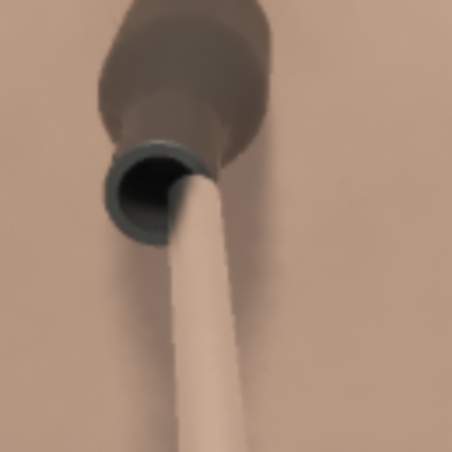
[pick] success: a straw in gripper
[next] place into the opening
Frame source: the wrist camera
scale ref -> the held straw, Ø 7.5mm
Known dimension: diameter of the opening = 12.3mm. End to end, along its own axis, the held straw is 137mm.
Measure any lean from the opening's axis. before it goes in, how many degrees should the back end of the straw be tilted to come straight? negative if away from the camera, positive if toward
+5.8°
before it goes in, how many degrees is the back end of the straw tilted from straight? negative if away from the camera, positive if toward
-5.8°
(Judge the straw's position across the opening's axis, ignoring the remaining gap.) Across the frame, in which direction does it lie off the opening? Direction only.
right
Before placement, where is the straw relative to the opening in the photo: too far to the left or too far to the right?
It's too far to the right.
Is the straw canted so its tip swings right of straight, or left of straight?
Left
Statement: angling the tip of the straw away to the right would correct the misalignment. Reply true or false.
true
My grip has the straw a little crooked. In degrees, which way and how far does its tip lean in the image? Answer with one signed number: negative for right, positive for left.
5.9°
